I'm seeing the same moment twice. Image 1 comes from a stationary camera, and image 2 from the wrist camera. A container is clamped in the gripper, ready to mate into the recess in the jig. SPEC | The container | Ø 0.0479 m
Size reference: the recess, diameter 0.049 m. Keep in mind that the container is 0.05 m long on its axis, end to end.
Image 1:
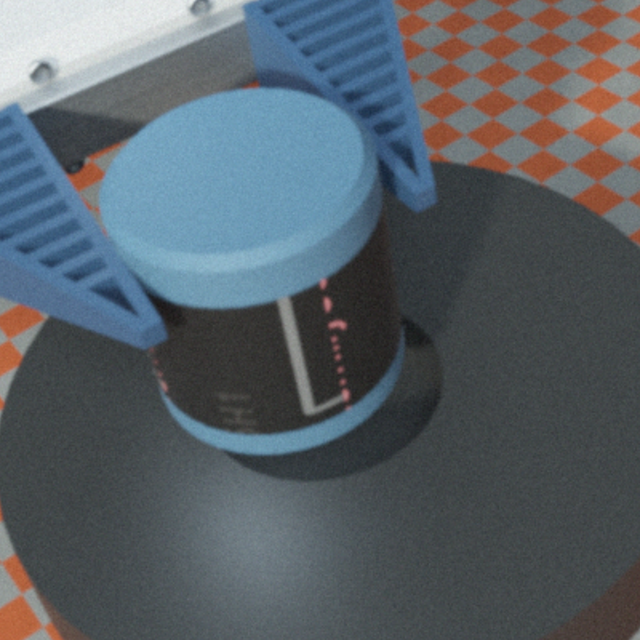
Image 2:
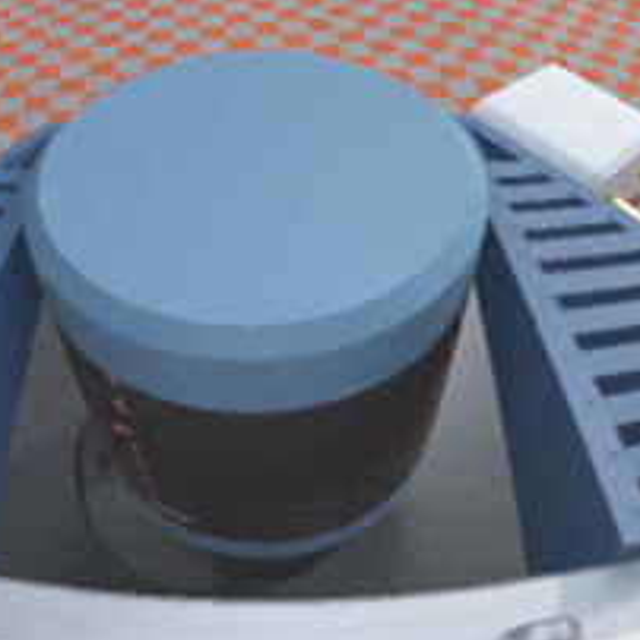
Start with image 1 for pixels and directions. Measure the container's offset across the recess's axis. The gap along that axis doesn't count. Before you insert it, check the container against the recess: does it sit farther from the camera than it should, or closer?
Closer

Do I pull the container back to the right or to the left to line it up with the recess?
right

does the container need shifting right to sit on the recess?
yes

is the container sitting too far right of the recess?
no
